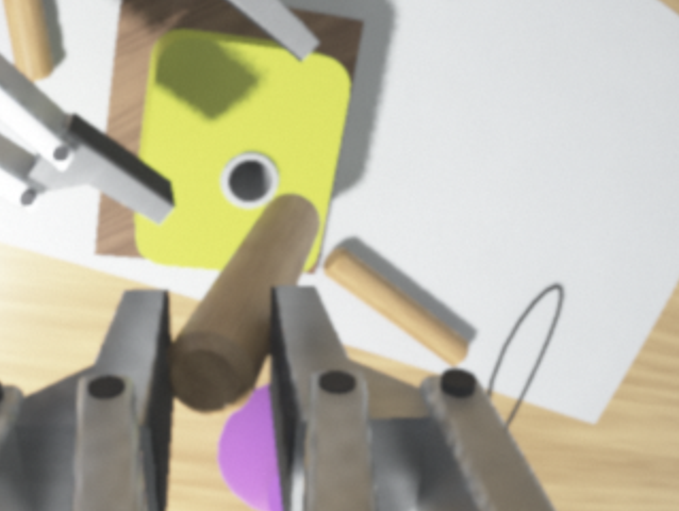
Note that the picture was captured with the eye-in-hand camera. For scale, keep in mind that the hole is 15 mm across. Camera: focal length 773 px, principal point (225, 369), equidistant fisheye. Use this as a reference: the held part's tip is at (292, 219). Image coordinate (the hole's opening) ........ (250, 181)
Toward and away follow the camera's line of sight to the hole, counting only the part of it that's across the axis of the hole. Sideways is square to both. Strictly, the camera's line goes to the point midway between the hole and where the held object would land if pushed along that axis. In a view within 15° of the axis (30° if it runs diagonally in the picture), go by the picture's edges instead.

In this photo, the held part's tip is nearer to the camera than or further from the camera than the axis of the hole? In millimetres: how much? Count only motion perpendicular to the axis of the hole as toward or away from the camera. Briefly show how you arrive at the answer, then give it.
Tip at (292, 219), hole at (250, 181)
Gap along the axis ≈ 73.7 mm
Pushed straight in, it lands at (245, 150)
Its miss has a component of 28.6 px nearer to the camera
Scale that way ≈ 2.9 px/mm
Offset = 28.6 / 2.9 = 9.9 mm
So: 9.9 mm nearer
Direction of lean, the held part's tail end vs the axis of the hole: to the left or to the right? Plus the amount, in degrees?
17° left
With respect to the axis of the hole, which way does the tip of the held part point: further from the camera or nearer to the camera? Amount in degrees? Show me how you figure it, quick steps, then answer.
Tip at (292, 219)
50 mm back along its center line: (249, 298)
If it were straight, that would be at (348, 305)
The difference has a component of 49.4 px nearer to the camera
At about 4.94 px/mm, that's 49.4 / 4.94 = 10.0 mm
Its tail end leans asin(10.0 / 50) = 12° that way, so its tip points further from the camera
So: 12° further
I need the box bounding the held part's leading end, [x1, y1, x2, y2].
[271, 198, 313, 239]
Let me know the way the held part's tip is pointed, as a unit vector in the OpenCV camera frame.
[0.23, -0.46, 0.86]
